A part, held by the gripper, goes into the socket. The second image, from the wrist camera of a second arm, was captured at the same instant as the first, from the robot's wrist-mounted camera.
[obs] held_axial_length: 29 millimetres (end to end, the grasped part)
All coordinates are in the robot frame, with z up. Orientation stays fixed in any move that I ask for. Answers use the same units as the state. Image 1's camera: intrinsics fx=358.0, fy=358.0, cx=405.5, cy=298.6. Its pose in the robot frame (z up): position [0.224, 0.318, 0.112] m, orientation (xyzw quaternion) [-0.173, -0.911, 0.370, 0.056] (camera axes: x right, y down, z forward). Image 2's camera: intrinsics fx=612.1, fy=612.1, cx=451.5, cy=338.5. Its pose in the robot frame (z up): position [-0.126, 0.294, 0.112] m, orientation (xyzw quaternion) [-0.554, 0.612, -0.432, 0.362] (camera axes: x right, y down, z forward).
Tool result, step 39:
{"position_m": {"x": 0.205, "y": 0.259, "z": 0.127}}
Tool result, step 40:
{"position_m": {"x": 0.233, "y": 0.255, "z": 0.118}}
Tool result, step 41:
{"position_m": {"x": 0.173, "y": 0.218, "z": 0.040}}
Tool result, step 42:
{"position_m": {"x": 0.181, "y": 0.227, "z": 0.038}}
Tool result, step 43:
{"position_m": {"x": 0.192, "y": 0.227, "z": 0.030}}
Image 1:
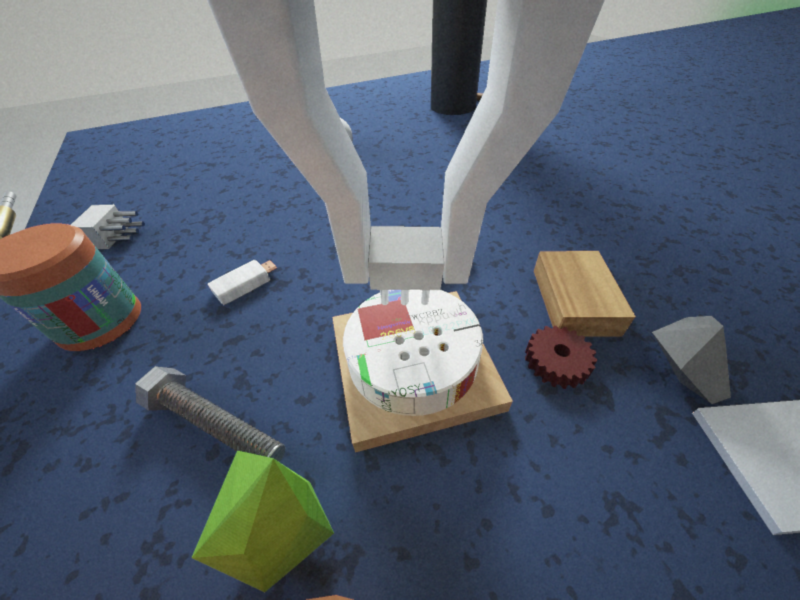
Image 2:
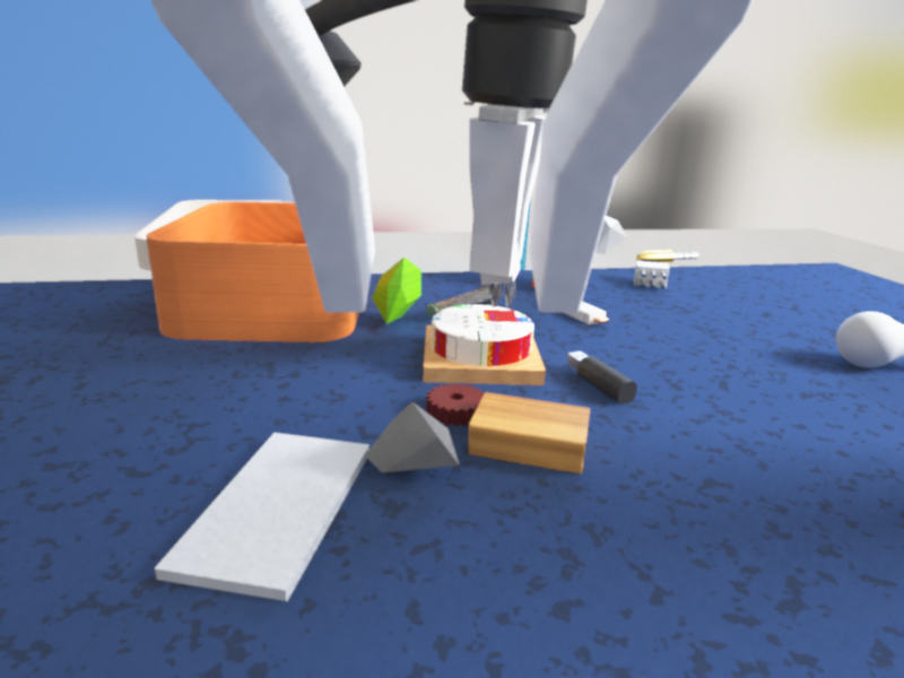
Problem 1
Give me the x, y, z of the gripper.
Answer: {"x": 0.192, "y": 0.227, "z": 0.030}
